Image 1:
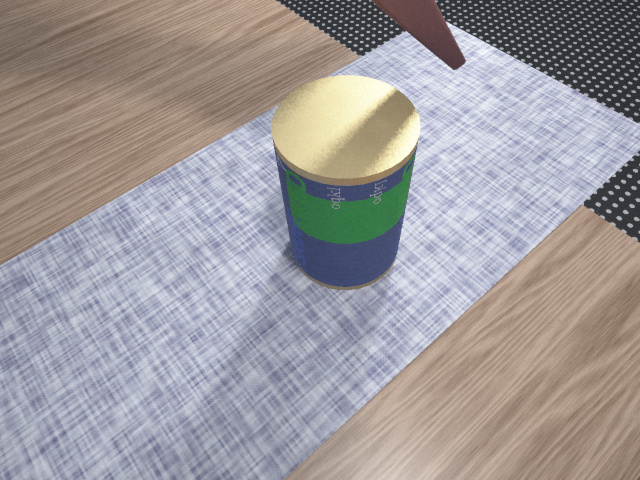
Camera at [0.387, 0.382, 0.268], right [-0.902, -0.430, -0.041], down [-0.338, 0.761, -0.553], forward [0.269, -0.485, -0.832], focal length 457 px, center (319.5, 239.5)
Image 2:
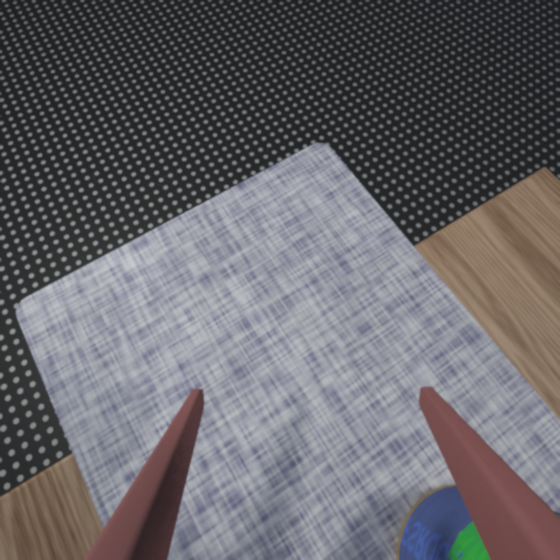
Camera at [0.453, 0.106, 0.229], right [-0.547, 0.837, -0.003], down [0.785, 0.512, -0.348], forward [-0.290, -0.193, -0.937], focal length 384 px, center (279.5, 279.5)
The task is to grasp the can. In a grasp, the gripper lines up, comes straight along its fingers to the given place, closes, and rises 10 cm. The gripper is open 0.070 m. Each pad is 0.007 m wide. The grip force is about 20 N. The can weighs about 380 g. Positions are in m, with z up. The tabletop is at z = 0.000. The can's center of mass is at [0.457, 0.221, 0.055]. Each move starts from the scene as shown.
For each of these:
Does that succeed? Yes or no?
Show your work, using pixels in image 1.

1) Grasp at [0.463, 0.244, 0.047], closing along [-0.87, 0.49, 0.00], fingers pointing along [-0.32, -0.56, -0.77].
Open fingertips: [288, 190] and [356, 267]
Their height above the table: 0.047 m
Way in: a finger hits the can at [286, 185].
Answer: No

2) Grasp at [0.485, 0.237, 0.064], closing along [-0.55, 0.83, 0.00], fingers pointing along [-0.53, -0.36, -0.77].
Open fingertips: [284, 144] and [297, 236]
Their height above the table: 0.064 m
Way in: clear.
The fingers overlap it by 0.013 m from their tips.
They meet a corner or a slope.
That's too steep for friction to hold.
Answer: No
